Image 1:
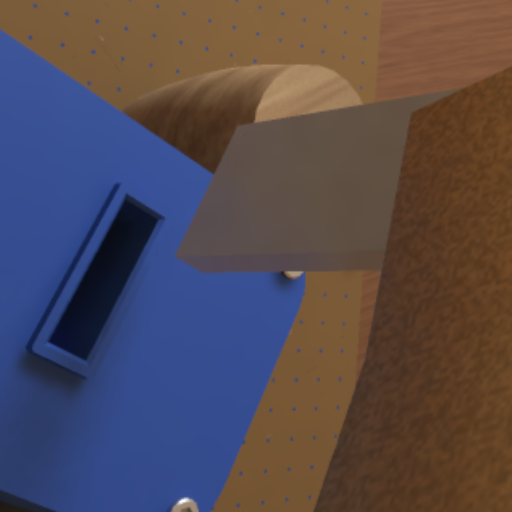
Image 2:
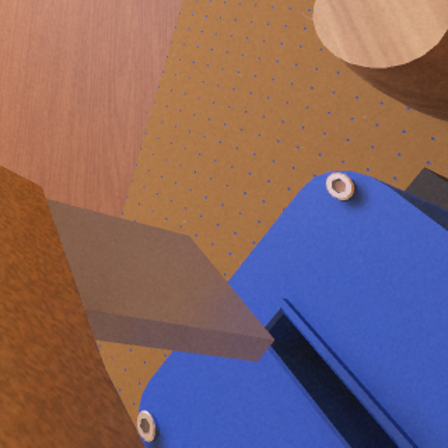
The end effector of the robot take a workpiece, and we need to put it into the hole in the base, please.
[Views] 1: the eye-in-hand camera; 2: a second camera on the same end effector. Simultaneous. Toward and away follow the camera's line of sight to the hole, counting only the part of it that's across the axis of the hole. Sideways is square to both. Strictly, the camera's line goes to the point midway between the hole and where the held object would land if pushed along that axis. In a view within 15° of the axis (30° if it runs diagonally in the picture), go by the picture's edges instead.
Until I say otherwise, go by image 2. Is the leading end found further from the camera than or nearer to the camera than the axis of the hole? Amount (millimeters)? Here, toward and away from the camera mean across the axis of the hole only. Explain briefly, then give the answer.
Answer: Image 2: leading end at (221, 293), hole at (323, 388)
Image 1: leading end at (219, 197), hole at (108, 278)
Let g be the gap along the axis, d the offset away from image 2's camera, and s the offset downward in image 2
s ≈ -11.5 mm
In image 2 it looks 13.2 mm out along the axis: 0.47 g + 0.88 d + 0.08 s = 13.2
In image 1 it looks 14.2 mm out along the axis: 0.48 g - 0.29 d - 0.83 s = 14.2
Solving: g = 14.7 mm, d = 8.2 mm
=> further, 8.2 mm
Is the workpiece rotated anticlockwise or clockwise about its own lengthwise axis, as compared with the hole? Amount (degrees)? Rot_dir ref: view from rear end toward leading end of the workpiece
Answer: anticlockwise, 1°
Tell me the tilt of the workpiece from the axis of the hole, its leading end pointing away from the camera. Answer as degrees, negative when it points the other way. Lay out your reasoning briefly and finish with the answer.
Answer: If it were straight, the workpiece would be seen about 34° from end-on
It's seen about 35° from end-on
Its rear end leans 35 - 34 = 1° further from the camera, so its leading end points nearer to the camera
=> -1
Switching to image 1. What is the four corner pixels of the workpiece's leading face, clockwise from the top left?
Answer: (236, 125), (261, 143), (201, 272), (173, 256)
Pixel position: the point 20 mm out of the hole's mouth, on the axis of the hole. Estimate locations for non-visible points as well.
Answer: (185, 278)
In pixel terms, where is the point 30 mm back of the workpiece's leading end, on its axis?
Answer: (355, 184)
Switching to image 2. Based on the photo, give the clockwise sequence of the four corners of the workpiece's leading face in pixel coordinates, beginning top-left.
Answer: (190, 236), (275, 340), (258, 361), (176, 254)
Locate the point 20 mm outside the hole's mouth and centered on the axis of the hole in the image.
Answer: (254, 379)
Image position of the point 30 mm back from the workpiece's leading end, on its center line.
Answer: (104, 269)
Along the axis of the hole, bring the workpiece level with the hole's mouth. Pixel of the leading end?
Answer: (268, 304)
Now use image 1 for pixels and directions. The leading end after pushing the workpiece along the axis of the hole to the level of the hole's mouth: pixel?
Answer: (163, 201)
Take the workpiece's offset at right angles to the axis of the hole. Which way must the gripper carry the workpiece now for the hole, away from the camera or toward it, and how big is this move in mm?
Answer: Toward the camera, 8.9 mm.
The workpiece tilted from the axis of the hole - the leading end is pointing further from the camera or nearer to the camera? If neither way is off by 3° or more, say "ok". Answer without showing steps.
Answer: ok
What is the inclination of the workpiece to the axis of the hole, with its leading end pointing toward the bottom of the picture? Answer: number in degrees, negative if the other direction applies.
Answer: 0
